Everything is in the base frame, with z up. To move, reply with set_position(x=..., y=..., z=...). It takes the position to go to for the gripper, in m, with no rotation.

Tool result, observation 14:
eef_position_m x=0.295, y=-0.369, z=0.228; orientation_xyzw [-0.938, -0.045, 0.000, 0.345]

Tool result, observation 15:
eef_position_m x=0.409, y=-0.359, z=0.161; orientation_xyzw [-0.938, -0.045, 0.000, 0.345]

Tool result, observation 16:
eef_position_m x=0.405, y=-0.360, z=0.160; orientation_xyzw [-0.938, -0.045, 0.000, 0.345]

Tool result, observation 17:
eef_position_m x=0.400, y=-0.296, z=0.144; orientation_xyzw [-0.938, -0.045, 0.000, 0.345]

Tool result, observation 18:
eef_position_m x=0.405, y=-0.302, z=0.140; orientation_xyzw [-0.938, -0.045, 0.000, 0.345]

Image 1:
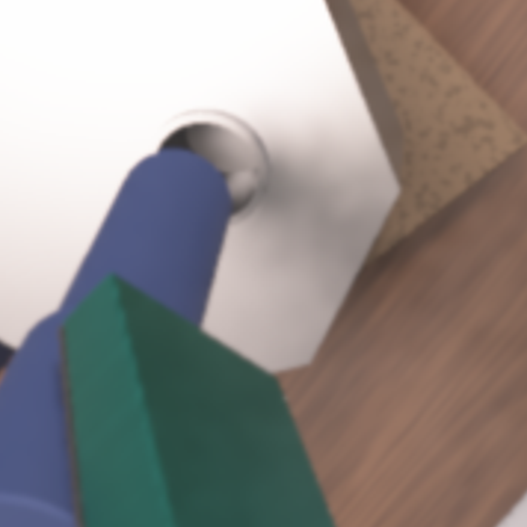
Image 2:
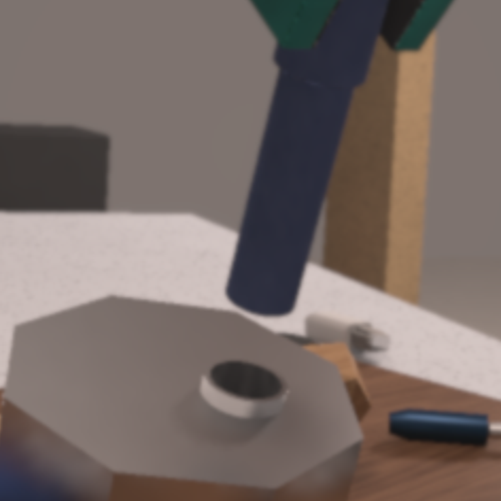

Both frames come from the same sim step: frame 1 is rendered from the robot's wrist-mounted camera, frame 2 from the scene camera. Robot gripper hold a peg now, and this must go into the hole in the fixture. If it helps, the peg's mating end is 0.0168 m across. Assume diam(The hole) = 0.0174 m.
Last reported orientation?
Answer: [-0.938, -0.045, 0.000, 0.345]
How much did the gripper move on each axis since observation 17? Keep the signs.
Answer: x=0.005, y=-0.006, z=-0.004
